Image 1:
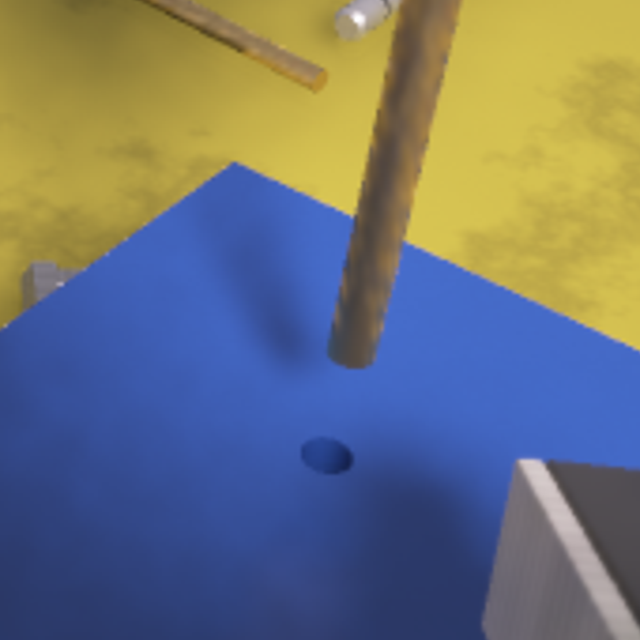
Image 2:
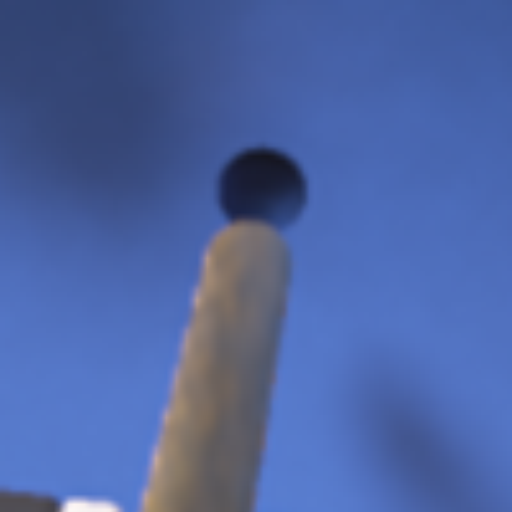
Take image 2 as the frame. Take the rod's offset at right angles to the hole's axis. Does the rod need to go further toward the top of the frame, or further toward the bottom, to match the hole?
Further toward the top
